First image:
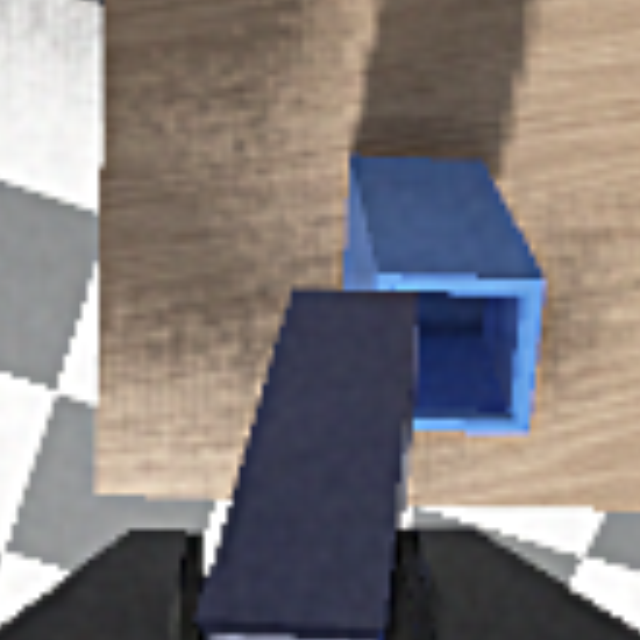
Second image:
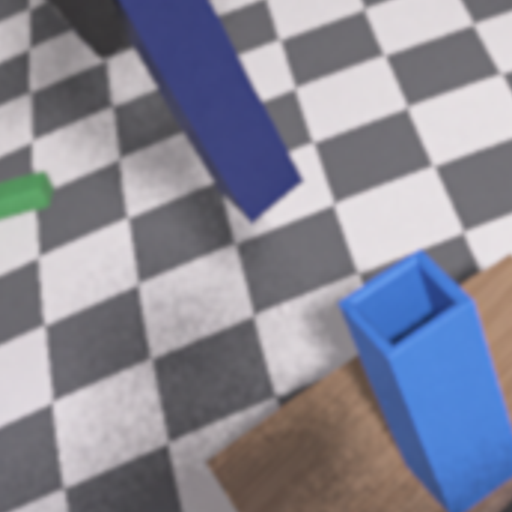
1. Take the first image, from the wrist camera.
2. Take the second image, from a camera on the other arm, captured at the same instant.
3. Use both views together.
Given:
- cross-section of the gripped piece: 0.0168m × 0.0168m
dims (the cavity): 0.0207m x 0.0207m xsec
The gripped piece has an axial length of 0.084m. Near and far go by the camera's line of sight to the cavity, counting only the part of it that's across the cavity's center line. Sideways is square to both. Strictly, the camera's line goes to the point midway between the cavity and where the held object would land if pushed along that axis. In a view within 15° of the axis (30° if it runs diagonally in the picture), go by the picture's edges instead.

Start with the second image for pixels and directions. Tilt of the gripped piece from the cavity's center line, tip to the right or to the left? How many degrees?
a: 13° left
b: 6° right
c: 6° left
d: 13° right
b

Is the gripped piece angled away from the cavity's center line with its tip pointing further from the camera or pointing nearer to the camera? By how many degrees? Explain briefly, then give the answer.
If it were straight, the gripped piece would be seen about 52° from end-on
It's seen about 48° from end-on
Its tail end leans 52 - 48 = 4° nearer to the camera, so its tip points further from the camera
Answer: 4° further

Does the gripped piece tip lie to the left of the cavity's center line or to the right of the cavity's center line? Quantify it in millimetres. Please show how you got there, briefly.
Tip at (262, 188), cavity at (404, 300)
Gap along the axis ≈ 44.1 mm
Pushed straight in, it lands at (311, 307)
Its miss has a component of 88.7 px to the left
Scale that way ≈ 3.69 px/mm
Offset = 88.7 / 3.69 = 24.0 mm
Answer: 24.0 mm left

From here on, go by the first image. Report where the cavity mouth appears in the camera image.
(455, 355)

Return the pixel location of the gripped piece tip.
(354, 345)

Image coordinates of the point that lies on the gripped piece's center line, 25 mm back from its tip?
(340, 425)

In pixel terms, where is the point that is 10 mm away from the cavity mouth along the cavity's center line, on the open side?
(462, 377)

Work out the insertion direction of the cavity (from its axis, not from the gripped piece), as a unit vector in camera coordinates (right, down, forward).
[0.05, -0.28, 0.96]

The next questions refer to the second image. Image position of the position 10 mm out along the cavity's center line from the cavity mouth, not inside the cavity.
(395, 275)

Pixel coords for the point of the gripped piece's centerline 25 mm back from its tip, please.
(224, 121)

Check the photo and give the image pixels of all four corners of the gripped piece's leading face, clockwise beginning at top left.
(225, 193), (271, 156), (301, 183), (254, 222)

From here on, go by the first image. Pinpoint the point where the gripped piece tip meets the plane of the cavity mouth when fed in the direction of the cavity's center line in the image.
(338, 249)
